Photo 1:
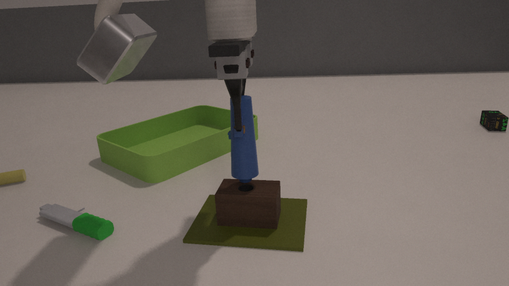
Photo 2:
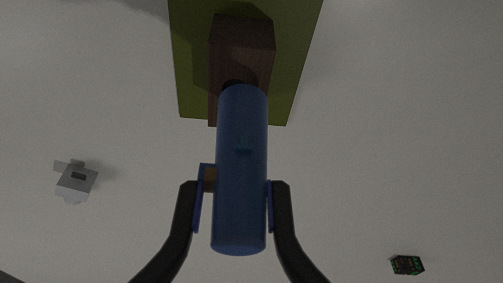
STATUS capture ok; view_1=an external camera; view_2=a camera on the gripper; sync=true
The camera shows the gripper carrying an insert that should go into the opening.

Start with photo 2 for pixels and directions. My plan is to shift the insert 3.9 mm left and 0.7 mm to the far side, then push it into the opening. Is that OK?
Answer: Yes. It's already straight, so go ahead.

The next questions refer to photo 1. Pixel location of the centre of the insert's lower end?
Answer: (245, 180)

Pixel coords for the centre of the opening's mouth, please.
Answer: (245, 187)

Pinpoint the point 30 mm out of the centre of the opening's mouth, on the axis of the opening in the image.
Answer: (243, 152)

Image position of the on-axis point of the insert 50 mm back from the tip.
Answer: (241, 119)

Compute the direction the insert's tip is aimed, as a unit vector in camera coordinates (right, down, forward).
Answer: [0.04, 0.94, 0.35]

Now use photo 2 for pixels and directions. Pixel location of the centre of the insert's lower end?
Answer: (243, 96)

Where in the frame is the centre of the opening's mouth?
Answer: (235, 90)

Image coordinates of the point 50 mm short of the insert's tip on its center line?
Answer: (239, 195)

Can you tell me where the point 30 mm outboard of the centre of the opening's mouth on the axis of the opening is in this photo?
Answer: (231, 138)

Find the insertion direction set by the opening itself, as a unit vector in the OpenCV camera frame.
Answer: [0.00, -0.74, 0.68]

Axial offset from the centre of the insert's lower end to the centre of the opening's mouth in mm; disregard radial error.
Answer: 4.8 mm

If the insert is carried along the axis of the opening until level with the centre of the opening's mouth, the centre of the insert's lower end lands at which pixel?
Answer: (243, 89)

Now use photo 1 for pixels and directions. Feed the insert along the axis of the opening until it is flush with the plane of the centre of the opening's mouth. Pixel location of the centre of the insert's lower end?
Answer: (245, 185)
